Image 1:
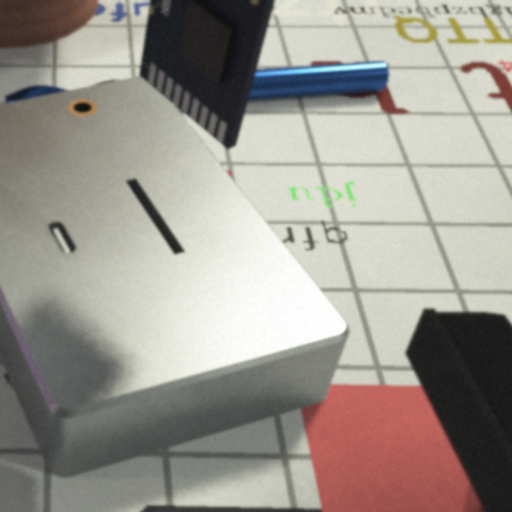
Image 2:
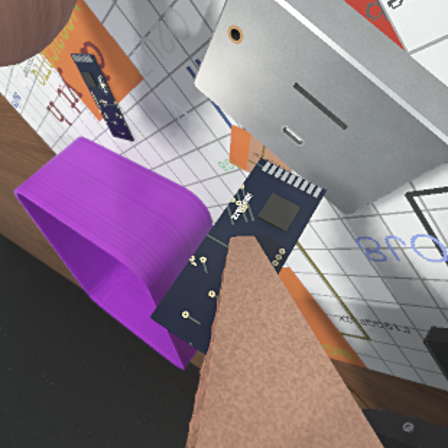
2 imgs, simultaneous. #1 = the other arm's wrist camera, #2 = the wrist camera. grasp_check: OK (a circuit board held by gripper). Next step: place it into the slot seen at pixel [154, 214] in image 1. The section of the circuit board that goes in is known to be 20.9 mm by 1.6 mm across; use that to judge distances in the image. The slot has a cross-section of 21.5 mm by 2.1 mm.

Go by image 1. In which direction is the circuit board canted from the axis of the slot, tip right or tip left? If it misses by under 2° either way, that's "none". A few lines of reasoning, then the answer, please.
Tip at (185, 110)
10 mm back along its center line: (196, 55)
If it were straight, that would be at (193, 51)
The difference has a component of 3.6 px right
At about 6.98 px/mm, that's 3.6 / 6.98 = 0.5 mm
Its back end leans asin(0.5 / 10) = 3° that way, so its tip points left
So: left

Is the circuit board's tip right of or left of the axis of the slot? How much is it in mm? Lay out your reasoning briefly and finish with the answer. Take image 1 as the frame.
Tip at (185, 110), slot at (154, 214)
Gap along the axis ≈ 26.6 mm
Pushed straight in, it lands at (168, 239)
Its miss has a component of 16.7 px right
Scale that way ≈ 5.72 px/mm
Offset = 16.7 / 5.72 = 2.9 mm
So: 2.9 mm right

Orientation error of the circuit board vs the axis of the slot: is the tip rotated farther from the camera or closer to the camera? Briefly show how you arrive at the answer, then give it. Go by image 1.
If it were straight, the circuit board would be seen about 56° from end-on
It's seen about 52° from end-on
Its back end leans 56 - 52 = 4° closer to the camera, so its tip points farther from the camera
So: farther

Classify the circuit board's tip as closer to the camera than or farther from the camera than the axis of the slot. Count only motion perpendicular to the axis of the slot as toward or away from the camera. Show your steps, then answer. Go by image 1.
Image 1: tip at (185, 110), slot at (154, 214)
Image 2: tip at (292, 174), slot at (320, 106)
Let g be the gap along the axis, d the offset away from image 1's camera, and s the offset to the right in image 1
s ≈ 2.9 mm
In image 1 it looks 16.3 mm out along the axis: 0.76 g + 0.65 d - 0.01 s = 16.3
In image 2 it looks 18.5 mm out along the axis: 0.68 g - 0.38 d - 0.63 s = 18.5
Solving: g = 26.6 mm, d = -5.9 mm
So: closer

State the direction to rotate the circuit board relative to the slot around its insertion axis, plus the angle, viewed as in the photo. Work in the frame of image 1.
clockwise, 16°
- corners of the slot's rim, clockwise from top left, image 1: (125, 180), (135, 178), (185, 252), (174, 255)
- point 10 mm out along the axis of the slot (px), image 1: (159, 170)
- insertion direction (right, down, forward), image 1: [0.02, 0.67, 0.74]
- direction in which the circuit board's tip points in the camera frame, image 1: [-0.02, 0.61, 0.79]
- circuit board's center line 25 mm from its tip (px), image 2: (251, 239)
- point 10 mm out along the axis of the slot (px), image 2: (304, 125)
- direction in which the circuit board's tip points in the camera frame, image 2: [0.55, -0.74, 0.38]
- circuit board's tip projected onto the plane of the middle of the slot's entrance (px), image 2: (336, 121)

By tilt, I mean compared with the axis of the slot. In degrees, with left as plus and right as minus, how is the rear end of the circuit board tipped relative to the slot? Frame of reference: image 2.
-5°

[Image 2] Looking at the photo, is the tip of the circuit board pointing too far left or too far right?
It's pointing too far left.
